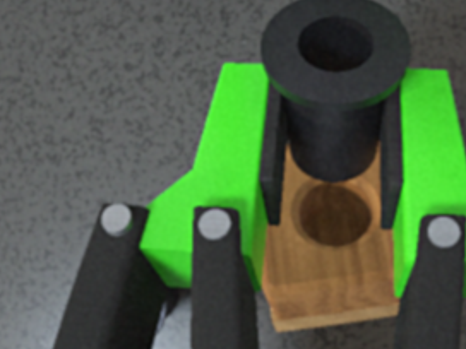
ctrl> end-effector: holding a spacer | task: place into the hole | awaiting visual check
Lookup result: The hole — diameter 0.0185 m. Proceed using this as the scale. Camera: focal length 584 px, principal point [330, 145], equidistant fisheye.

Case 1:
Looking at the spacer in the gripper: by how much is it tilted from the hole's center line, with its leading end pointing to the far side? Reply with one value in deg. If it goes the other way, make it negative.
0

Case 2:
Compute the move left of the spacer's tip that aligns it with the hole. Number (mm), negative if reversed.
0.2

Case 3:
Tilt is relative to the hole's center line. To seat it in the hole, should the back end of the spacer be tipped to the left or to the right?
left

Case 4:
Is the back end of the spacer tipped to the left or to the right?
right
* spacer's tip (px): [333, 143]
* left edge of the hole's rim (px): [298, 211]
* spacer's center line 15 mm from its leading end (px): [334, 98]
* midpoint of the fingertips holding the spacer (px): [334, 96]
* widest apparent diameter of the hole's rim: 75 px
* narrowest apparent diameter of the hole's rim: 67 px
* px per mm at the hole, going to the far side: 3.7
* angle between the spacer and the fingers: 90°

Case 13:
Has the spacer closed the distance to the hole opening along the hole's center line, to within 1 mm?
no
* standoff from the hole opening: 29.9 mm
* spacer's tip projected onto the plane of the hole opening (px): [336, 210]
